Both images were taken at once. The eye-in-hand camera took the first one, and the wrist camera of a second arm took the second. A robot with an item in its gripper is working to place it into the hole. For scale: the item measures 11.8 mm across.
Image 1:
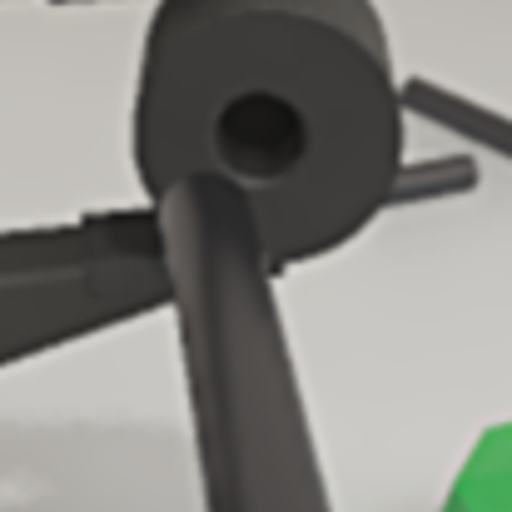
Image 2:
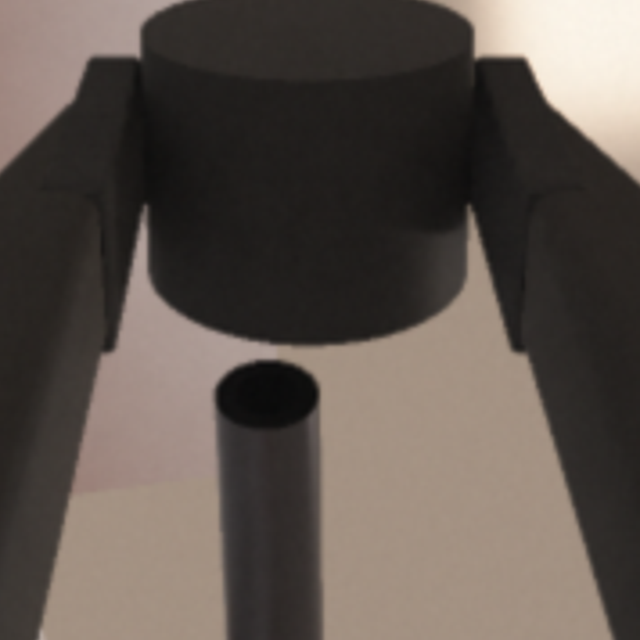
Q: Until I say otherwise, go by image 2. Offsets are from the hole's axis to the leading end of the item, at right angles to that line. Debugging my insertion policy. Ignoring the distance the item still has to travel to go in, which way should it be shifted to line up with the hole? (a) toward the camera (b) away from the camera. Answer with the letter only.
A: b

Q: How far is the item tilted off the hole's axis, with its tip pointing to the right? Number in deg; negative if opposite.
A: -1

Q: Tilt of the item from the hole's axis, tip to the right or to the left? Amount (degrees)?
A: Left, 1°

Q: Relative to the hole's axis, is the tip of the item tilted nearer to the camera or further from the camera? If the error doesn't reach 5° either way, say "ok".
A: Nearer

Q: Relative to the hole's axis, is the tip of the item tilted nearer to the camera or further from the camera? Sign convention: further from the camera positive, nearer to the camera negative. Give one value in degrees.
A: -6

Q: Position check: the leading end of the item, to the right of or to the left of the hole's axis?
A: Left

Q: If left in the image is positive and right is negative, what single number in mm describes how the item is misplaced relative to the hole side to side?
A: +5.2 mm
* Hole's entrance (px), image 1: (259, 139)
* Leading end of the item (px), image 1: (206, 214)
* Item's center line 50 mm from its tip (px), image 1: (246, 405)
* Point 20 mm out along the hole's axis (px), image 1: (260, 201)
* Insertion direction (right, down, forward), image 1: [-0.05, -0.57, 0.82]
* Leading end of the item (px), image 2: (267, 393)
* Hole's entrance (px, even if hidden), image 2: (312, 267)
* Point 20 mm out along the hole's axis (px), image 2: (312, 422)
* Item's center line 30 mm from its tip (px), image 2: (273, 602)
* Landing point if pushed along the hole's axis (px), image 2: (266, 299)
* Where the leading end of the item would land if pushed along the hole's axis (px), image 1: (208, 178)

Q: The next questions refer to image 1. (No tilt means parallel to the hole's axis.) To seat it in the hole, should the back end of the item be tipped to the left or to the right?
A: left
